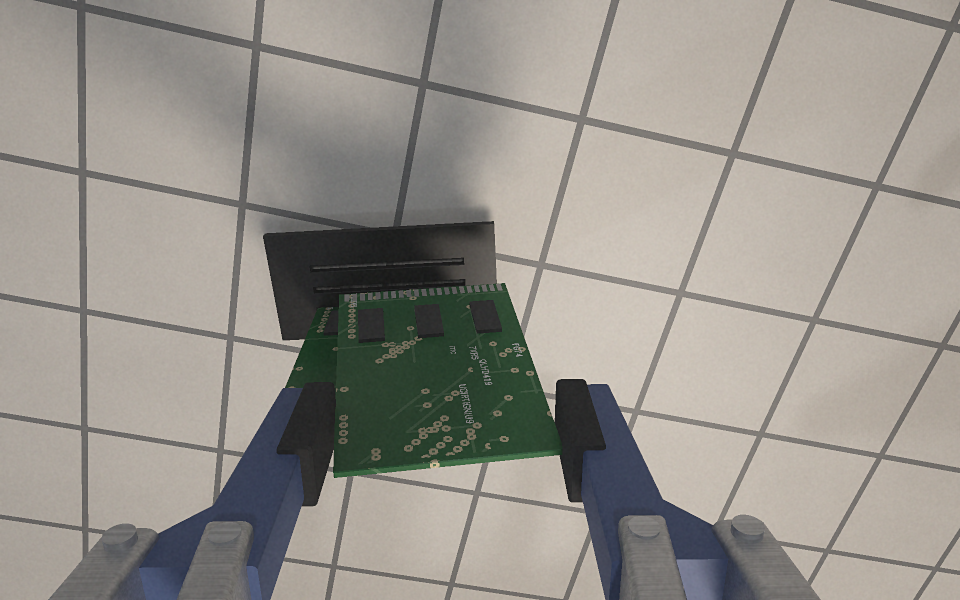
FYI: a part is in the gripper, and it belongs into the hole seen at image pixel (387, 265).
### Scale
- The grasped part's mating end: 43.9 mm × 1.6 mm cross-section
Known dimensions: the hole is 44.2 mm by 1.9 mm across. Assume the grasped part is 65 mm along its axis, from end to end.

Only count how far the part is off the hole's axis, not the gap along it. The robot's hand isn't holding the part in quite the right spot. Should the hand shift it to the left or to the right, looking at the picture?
It should shift it to the left.
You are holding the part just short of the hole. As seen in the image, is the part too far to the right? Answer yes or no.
Yes
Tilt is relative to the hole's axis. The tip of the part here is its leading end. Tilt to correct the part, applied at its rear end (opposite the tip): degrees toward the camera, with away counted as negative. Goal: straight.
4°
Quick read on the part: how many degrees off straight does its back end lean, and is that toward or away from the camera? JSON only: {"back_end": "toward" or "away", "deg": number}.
{"back_end": "away", "deg": 4}
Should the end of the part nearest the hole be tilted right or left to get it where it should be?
right
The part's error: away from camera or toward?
Toward the camera.
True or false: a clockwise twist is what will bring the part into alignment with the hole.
False
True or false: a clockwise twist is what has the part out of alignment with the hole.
True
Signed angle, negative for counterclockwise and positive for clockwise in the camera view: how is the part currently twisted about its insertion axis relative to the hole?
3°
